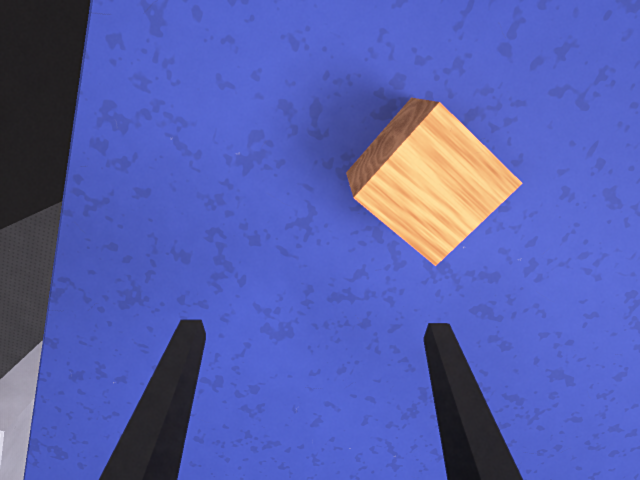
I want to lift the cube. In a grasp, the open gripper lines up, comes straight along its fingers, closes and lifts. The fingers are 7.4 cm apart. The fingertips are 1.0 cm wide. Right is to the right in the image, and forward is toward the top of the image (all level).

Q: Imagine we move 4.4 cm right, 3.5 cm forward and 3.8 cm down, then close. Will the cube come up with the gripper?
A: Yes.

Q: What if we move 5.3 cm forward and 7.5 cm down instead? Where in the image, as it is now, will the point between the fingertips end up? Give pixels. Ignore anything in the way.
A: (316, 136)

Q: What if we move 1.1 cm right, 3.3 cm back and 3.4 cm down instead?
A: (340, 345)
